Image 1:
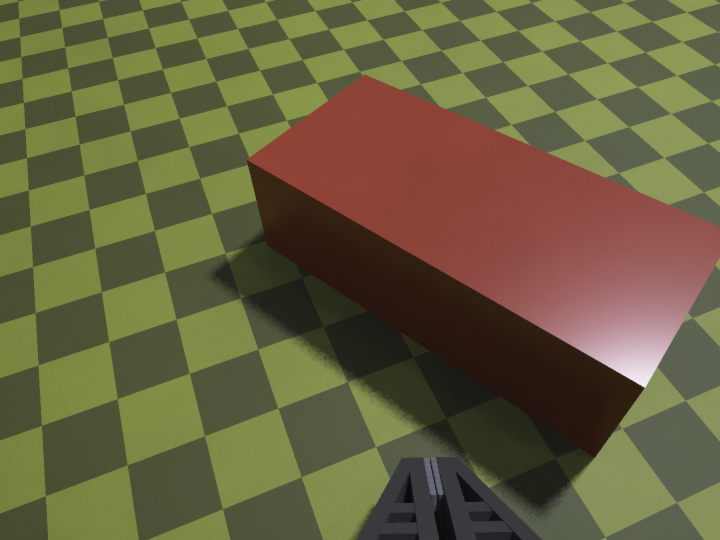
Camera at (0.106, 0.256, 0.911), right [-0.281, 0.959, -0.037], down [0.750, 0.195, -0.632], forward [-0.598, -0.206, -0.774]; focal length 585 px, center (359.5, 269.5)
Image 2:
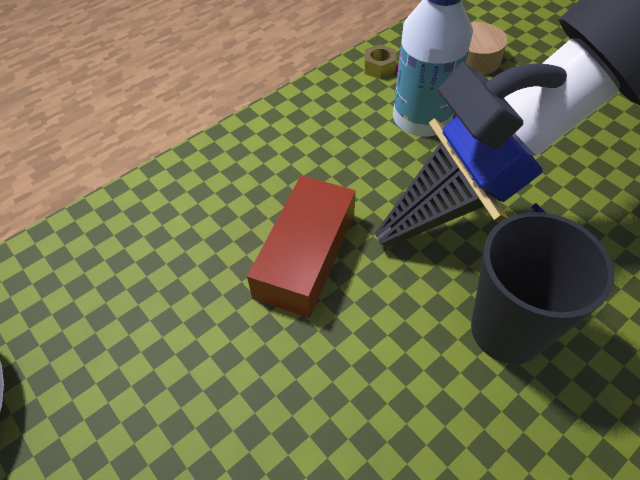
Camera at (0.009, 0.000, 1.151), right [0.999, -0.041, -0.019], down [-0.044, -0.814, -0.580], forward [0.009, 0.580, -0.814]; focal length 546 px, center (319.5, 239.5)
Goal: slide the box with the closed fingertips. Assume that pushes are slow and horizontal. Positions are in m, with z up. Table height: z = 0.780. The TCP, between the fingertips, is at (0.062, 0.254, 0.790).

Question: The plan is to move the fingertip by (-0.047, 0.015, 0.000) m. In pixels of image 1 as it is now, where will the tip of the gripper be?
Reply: (530, 314)

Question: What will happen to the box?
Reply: It slides, and turns counterclockwise by about 20° (seen from above).

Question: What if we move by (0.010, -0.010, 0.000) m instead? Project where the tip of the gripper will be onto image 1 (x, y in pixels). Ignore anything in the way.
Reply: (368, 515)
